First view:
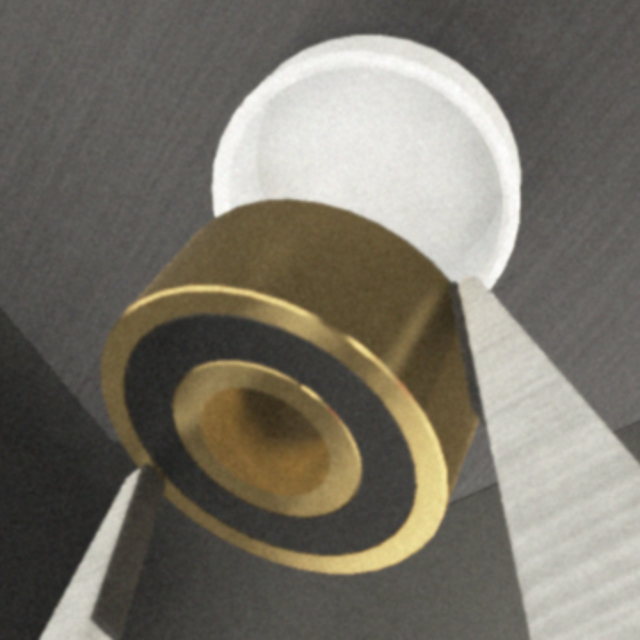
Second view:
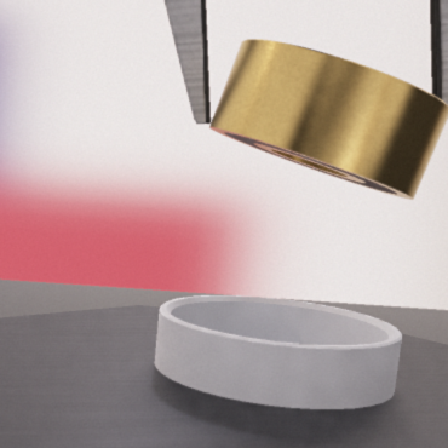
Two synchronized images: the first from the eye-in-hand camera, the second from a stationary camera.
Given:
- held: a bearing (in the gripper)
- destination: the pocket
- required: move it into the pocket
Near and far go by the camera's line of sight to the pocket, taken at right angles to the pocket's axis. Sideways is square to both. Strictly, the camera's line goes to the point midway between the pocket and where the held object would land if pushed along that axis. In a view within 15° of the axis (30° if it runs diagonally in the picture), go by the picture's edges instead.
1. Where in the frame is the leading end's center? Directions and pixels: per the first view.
(325, 343)
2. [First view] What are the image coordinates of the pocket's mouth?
(361, 206)
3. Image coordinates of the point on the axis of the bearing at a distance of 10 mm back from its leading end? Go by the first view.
(295, 392)
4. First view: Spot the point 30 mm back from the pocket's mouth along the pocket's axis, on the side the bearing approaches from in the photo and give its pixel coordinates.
(326, 285)
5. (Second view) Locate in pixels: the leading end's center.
(308, 163)
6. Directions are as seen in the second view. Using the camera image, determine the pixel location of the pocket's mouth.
(277, 317)
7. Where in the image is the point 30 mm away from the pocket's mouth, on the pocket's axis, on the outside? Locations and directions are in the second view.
(293, 179)
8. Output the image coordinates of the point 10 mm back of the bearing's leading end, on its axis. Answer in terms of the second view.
(326, 118)
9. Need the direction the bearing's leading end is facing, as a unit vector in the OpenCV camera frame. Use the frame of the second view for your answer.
[-0.34, 0.93, 0.16]
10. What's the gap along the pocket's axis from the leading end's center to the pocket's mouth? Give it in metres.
0.0335 m
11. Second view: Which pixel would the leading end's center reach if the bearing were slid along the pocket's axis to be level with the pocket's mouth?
(291, 314)
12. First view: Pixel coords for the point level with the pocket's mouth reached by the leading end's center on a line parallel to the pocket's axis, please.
(364, 245)
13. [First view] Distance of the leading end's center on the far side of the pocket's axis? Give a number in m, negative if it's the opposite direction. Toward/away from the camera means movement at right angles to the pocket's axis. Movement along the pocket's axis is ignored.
0.0065
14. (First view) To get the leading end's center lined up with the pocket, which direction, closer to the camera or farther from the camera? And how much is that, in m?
0.0065 m closer
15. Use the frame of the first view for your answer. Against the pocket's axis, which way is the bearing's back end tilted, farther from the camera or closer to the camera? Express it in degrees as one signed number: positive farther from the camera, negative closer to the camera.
14
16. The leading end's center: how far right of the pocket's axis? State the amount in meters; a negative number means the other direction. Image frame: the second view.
0.0028
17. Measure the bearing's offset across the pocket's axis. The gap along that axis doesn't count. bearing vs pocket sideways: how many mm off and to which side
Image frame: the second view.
2.8 mm, right
